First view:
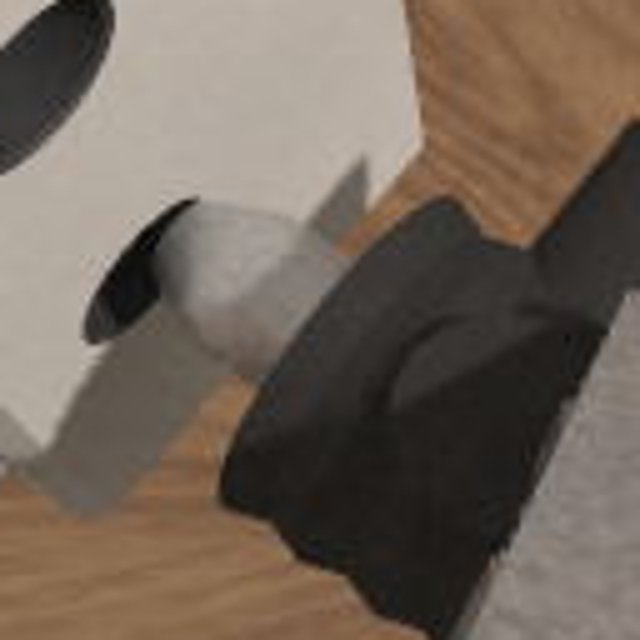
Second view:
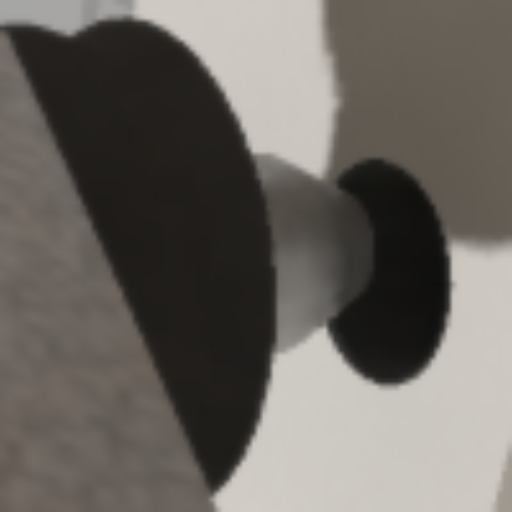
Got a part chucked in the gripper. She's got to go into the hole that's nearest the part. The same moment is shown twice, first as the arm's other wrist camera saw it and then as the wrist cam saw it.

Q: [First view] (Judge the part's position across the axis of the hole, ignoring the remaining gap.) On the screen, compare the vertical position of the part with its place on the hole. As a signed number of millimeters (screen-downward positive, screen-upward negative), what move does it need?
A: +2.7 mm
